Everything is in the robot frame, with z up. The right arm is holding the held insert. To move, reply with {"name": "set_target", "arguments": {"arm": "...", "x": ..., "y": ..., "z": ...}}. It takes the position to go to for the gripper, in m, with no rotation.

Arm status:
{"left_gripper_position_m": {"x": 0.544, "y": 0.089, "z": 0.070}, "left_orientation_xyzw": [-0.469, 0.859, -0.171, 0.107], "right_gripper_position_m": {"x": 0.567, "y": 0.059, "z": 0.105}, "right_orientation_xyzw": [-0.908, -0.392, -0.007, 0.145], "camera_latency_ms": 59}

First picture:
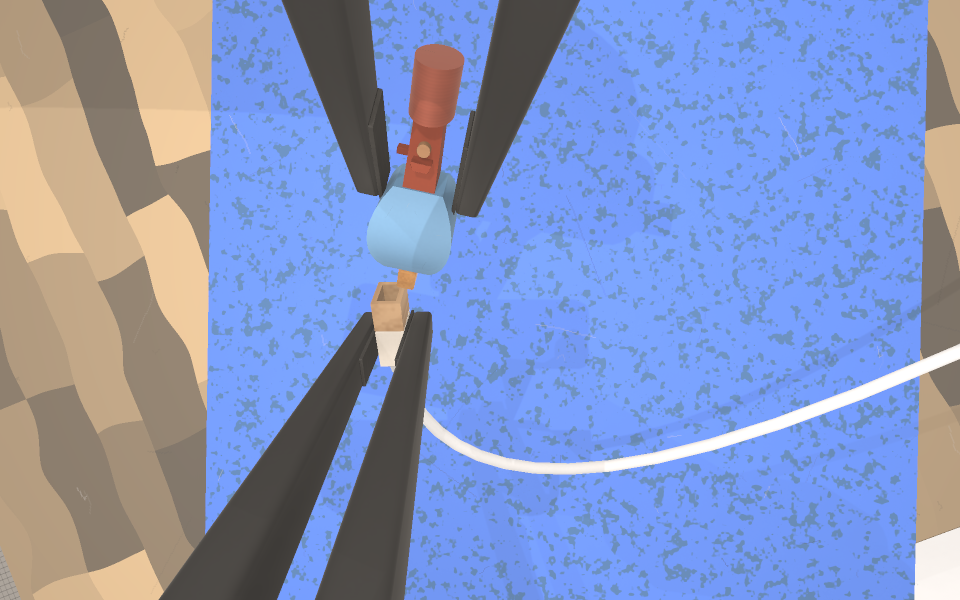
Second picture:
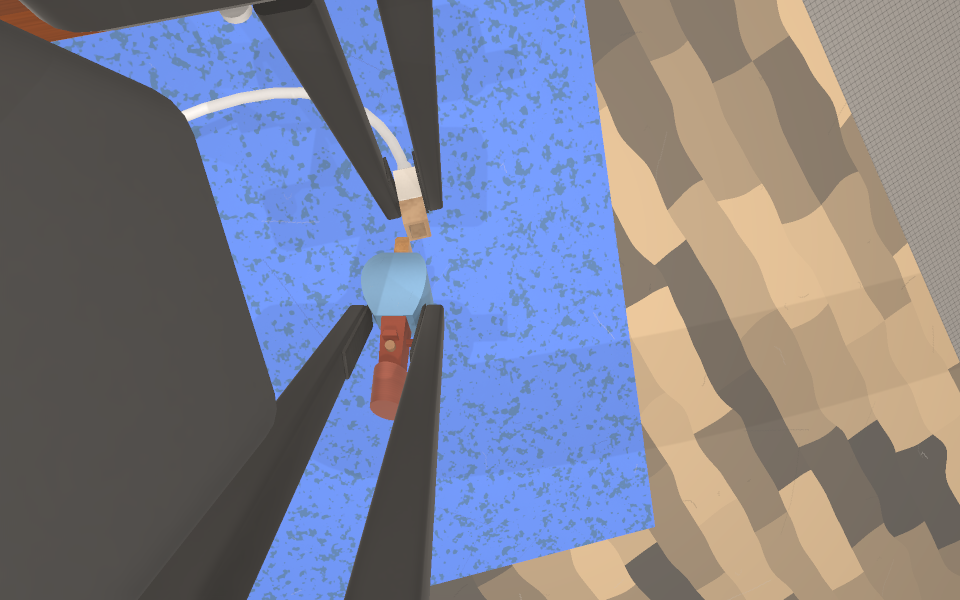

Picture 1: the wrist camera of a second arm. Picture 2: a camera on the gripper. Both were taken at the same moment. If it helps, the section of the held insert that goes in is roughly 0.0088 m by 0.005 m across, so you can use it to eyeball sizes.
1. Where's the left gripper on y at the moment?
0.089 m
